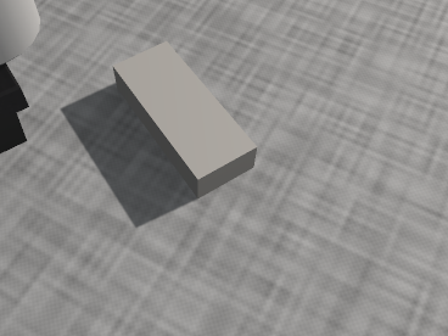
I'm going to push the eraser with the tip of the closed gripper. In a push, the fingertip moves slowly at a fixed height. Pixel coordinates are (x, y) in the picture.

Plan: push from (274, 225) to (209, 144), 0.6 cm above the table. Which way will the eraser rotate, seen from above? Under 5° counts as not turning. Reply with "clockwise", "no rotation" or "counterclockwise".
no rotation

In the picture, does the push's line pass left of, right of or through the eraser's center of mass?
Through it

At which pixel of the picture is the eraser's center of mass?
(181, 115)

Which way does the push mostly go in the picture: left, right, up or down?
up
